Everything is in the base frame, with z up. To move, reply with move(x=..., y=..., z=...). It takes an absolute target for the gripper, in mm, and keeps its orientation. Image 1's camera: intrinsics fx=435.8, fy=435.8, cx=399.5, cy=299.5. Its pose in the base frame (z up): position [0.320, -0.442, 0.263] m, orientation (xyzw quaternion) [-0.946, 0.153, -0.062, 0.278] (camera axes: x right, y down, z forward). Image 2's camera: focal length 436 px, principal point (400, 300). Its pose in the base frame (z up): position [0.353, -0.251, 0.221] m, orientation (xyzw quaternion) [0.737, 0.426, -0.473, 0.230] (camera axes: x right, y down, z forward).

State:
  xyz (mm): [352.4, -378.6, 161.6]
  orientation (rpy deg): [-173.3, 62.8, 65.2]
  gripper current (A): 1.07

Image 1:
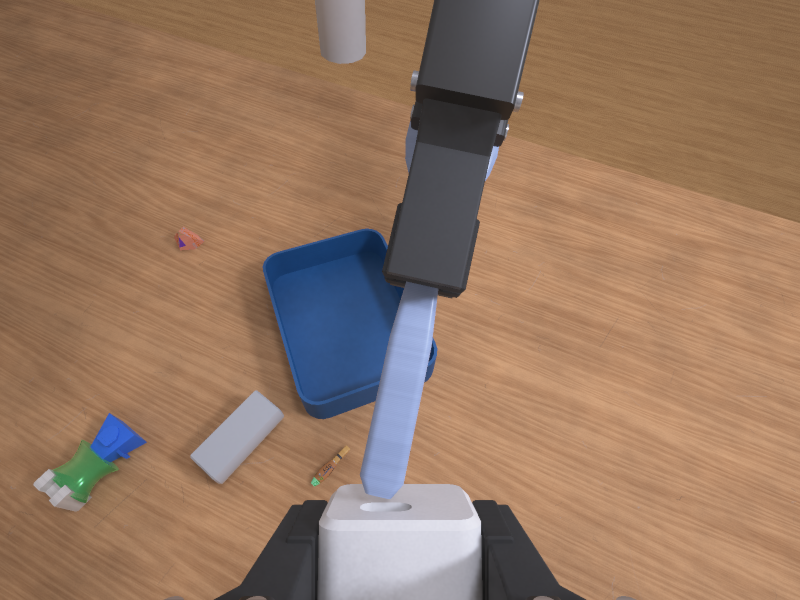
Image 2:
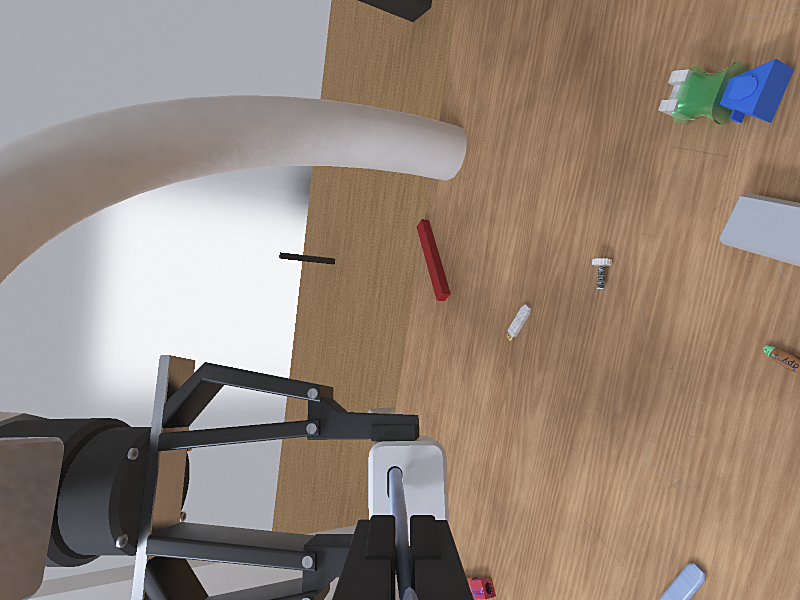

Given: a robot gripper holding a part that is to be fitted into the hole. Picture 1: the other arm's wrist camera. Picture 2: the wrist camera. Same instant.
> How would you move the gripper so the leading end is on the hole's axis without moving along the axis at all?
move(x=354.3, y=-379.3, z=161.8)
